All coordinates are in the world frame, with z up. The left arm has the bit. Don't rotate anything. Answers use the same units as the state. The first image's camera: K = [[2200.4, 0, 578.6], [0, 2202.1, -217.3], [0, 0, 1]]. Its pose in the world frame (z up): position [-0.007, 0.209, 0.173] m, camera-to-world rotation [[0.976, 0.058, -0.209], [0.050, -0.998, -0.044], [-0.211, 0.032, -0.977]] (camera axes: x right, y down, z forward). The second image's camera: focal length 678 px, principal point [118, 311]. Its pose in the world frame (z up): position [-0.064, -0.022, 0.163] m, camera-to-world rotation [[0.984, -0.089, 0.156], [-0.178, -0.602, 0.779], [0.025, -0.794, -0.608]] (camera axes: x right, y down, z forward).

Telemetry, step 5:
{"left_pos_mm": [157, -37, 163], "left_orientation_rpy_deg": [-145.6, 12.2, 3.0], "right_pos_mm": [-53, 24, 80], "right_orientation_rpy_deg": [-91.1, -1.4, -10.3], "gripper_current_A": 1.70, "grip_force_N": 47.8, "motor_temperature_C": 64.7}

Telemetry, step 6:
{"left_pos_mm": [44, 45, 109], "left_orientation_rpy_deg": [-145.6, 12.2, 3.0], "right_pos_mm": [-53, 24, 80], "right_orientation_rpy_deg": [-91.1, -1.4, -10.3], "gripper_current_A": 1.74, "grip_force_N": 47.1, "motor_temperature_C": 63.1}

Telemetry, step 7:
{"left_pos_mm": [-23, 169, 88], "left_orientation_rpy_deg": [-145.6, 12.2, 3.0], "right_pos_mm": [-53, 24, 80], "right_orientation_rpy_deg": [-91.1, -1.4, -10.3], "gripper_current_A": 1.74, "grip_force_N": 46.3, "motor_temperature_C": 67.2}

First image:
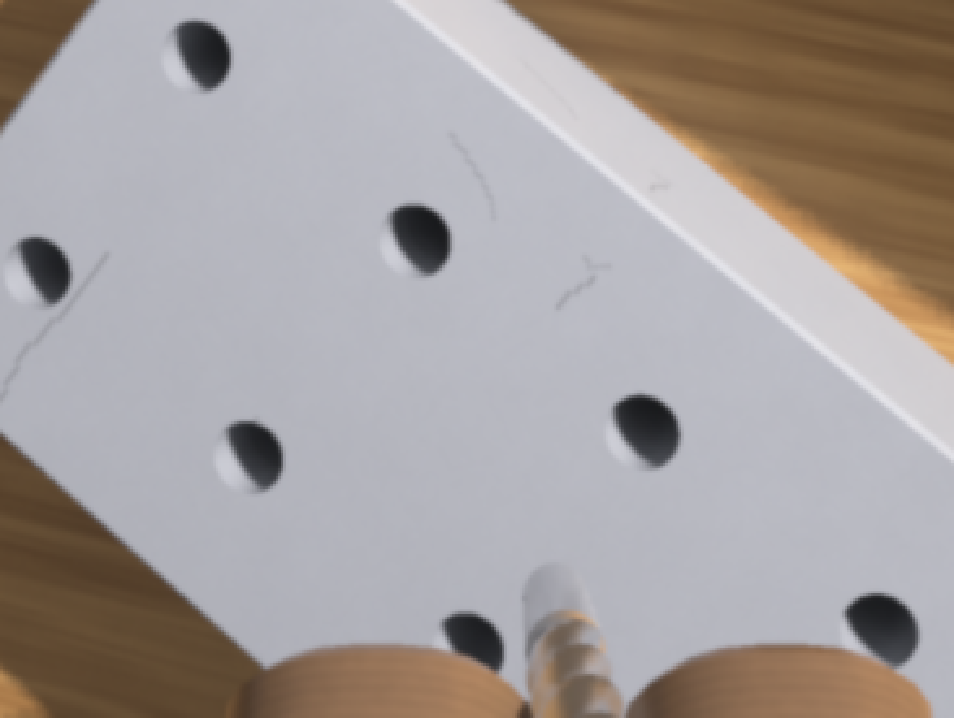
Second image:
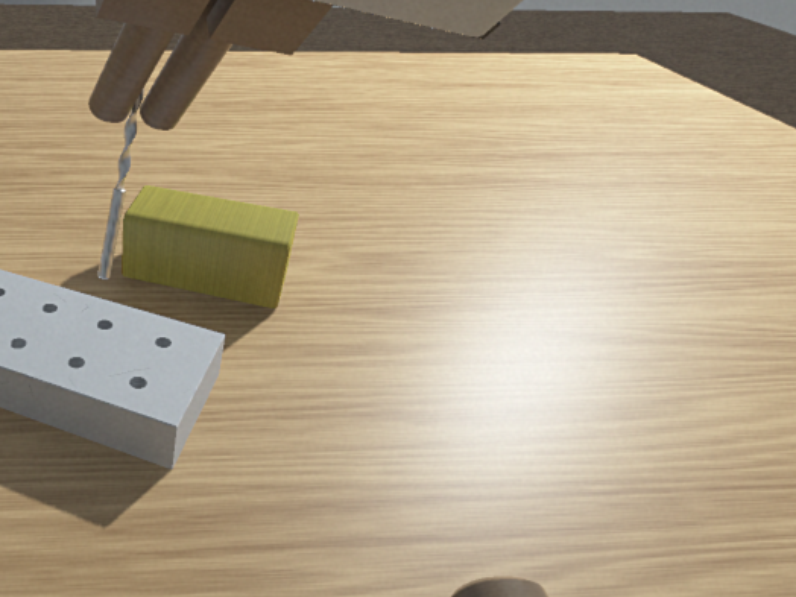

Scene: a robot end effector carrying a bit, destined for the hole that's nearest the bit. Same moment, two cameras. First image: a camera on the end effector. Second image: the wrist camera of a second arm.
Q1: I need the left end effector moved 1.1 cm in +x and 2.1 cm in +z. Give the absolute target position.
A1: [-12, 169, 109]

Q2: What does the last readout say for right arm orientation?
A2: [-91.1, -1.4, -10.3]
